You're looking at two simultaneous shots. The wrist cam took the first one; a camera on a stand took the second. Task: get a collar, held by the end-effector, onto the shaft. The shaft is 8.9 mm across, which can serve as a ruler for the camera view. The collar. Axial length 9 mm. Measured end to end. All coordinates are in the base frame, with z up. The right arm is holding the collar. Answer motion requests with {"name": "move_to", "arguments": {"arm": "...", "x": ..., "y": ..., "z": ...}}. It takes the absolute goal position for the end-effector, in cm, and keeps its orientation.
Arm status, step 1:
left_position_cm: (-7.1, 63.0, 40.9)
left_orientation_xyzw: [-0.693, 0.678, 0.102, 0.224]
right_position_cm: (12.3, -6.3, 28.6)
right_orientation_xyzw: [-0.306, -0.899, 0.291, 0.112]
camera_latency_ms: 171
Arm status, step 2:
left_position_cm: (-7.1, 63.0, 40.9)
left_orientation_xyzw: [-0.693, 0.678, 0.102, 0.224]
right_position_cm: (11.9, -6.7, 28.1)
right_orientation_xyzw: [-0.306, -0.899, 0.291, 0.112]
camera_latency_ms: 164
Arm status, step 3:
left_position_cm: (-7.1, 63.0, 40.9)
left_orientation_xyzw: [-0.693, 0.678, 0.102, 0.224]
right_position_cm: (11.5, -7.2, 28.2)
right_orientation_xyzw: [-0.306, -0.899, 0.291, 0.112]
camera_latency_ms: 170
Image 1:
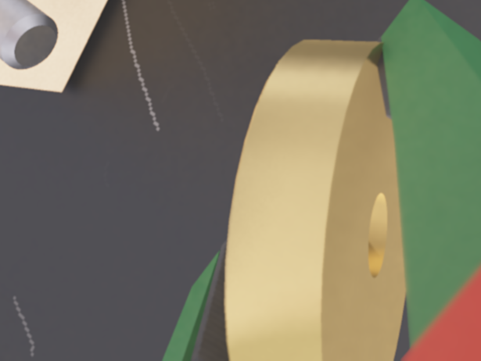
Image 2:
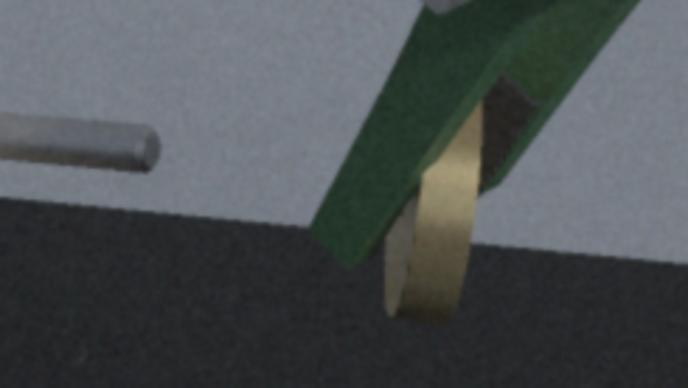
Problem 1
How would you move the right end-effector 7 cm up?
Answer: {"name": "move_to", "arguments": {"arm": "right", "x": 11.5, "y": -7.2, "z": 35.2}}
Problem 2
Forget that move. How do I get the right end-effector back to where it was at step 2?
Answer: {"name": "move_to", "arguments": {"arm": "right", "x": 11.9, "y": -6.7, "z": 28.1}}
